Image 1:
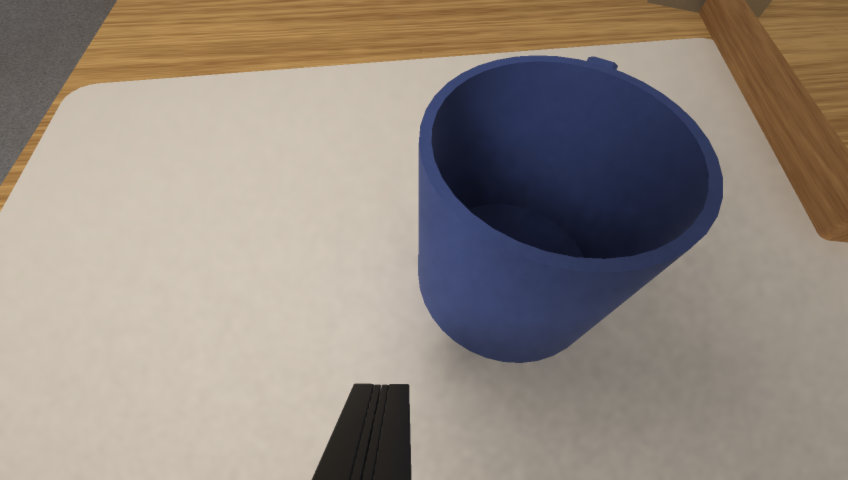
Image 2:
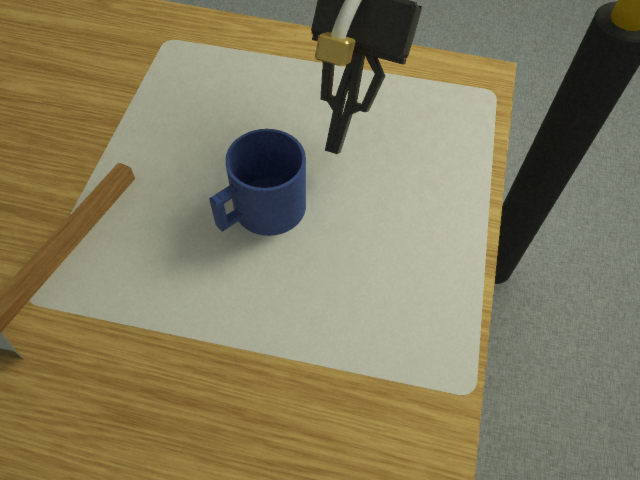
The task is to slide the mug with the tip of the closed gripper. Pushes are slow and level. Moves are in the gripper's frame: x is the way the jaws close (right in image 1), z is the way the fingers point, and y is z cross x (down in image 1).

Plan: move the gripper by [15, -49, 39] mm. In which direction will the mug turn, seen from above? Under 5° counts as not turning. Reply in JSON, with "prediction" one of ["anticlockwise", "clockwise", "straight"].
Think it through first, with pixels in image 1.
The push goes from [381, 413] to [434, 223].
In image 1, it goes mostly up.
The center of mass is at [528, 222]. Projected to the push's height, it's at [535, 207].
The push's line passes left of the center of mass.
Pushing up, left of the center of mass, turns it clockwise.
Answer: {"prediction": "clockwise"}

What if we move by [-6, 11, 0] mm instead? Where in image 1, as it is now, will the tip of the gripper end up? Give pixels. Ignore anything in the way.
[357, 451]

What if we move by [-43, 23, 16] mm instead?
[253, 447]
